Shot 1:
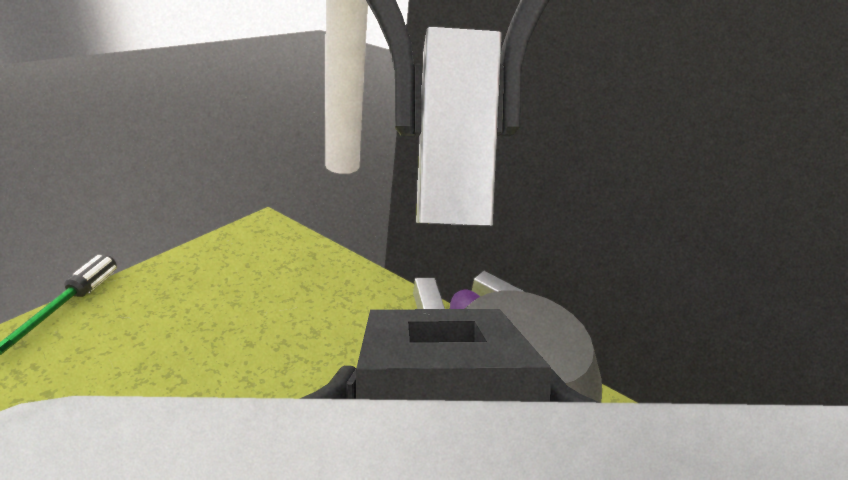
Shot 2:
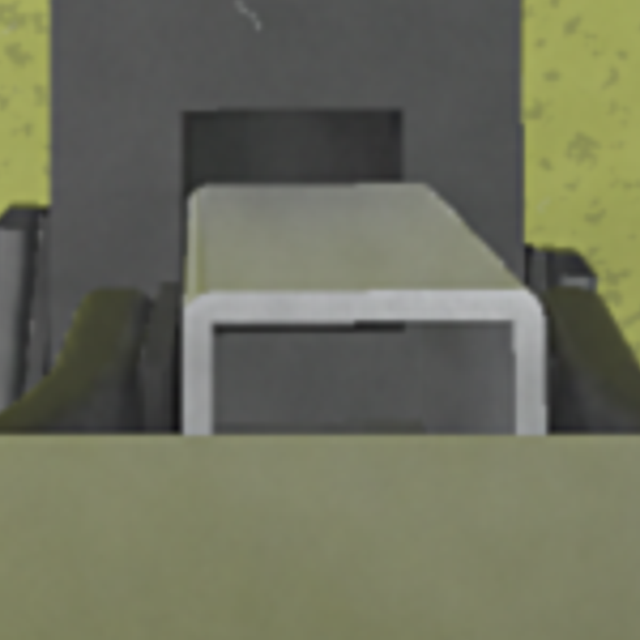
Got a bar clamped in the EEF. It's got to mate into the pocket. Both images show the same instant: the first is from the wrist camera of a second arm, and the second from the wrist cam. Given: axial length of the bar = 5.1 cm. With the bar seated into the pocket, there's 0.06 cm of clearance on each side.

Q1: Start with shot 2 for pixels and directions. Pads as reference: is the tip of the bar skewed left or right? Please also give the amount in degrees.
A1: Left, 3 deg
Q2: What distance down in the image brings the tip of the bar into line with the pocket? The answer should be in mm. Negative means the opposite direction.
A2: -0.8
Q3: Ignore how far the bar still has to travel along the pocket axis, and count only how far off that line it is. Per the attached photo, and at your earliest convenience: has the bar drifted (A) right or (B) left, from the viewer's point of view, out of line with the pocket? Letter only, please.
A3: A
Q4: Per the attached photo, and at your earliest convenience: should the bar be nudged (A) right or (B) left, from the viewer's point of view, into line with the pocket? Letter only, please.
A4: B
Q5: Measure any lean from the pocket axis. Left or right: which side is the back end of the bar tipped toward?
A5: Right
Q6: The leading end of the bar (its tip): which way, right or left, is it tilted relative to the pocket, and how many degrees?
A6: Left, 2°
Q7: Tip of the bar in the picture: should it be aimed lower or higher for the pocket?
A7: higher
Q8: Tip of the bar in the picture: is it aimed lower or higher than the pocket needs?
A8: lower
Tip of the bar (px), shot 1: [452, 223]
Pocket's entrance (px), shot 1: [444, 330]
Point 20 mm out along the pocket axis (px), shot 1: [445, 263]
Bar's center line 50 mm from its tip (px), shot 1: [459, 47]
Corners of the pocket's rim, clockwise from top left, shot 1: [408, 321], [474, 321], [487, 341], [409, 342]
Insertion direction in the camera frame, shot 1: [-0.01, 1.00, 0.10]
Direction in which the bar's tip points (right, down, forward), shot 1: [-0.04, 1.00, 0.03]
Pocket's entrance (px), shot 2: [292, 221]
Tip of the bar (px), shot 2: [314, 312]
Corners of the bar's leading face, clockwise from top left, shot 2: [189, 186], [437, 183], [441, 440], [189, 444]
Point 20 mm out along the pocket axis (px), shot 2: [294, 269]
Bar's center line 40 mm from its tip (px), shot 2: [351, 431]
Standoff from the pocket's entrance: 31.6 mm
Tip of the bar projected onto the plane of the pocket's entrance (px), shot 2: [309, 230]
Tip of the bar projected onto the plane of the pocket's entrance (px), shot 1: [450, 331]
